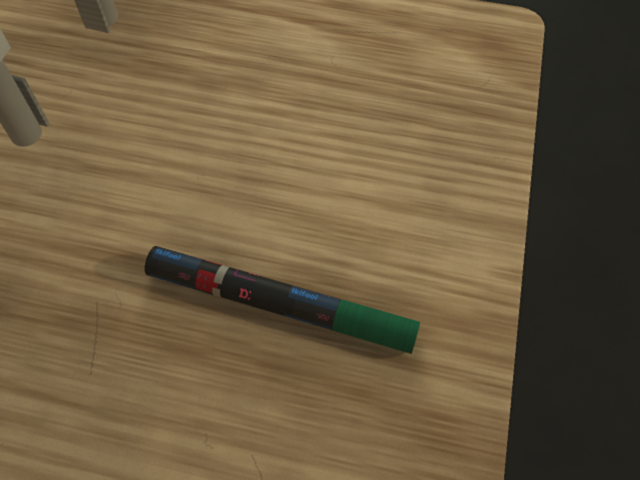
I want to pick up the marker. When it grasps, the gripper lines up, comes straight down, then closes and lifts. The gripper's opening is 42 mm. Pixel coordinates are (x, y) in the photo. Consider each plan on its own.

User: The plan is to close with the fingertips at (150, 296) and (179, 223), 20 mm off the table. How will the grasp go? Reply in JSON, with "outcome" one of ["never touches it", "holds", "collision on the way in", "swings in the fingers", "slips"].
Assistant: {"outcome": "never touches it"}

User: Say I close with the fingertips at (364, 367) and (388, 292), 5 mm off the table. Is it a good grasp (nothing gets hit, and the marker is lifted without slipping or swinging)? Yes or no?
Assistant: Yes

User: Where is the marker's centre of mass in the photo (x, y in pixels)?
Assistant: (280, 298)

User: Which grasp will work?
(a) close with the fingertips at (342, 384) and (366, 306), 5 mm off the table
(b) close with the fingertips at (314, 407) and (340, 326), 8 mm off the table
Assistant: (a)

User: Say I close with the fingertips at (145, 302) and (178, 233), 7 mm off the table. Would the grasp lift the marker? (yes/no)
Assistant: yes

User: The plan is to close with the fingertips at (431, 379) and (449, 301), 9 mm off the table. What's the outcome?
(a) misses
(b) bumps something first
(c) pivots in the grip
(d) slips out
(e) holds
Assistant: a

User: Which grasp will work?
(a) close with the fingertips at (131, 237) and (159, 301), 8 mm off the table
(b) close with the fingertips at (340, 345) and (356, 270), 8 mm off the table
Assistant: (b)

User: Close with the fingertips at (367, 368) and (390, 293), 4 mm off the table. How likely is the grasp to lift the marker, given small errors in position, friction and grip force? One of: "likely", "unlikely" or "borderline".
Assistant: likely

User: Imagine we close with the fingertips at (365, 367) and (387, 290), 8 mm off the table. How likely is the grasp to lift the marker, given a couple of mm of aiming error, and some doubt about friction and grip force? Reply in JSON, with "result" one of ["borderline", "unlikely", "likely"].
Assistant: {"result": "likely"}
